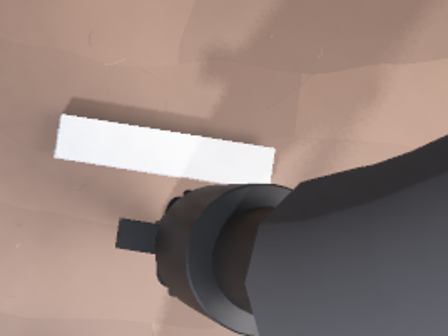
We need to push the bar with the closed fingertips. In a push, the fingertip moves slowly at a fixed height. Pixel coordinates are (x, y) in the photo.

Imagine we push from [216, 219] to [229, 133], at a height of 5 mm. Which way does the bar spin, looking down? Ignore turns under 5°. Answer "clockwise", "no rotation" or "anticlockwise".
anticlockwise
